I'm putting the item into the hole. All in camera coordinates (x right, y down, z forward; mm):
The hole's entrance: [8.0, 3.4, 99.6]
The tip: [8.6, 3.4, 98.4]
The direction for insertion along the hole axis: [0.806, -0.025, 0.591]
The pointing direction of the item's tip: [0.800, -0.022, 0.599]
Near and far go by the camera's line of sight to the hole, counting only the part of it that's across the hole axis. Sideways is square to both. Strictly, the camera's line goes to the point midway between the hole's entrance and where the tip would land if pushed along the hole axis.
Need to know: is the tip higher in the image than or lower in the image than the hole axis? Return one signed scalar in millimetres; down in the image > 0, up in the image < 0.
+0.1

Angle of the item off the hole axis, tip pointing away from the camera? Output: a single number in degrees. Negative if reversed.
+0.6

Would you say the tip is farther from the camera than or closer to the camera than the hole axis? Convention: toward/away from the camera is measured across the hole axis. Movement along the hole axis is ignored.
closer
